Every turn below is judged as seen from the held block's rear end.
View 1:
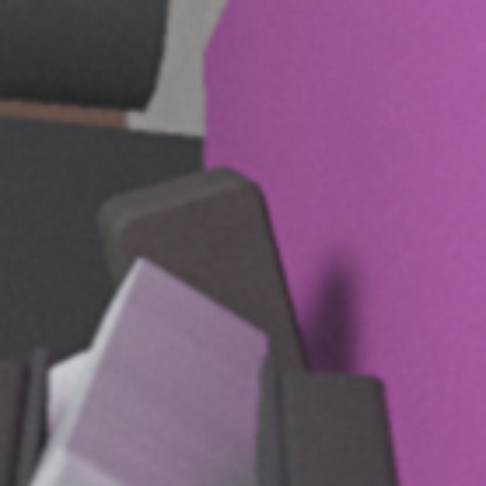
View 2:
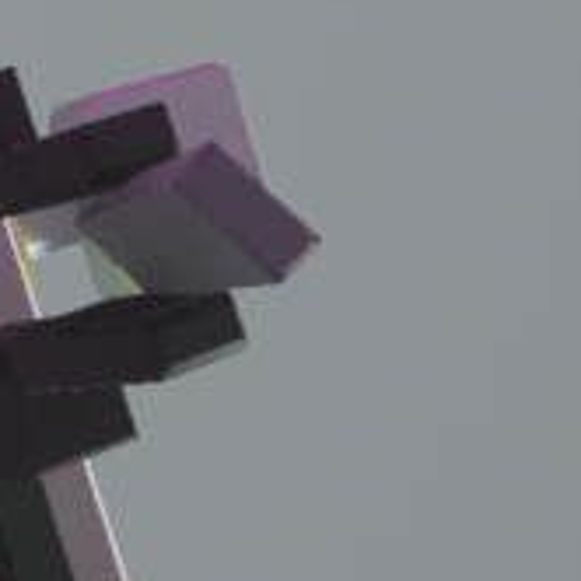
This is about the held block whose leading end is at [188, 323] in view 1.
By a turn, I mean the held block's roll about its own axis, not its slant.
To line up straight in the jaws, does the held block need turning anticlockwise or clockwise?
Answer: Anticlockwise
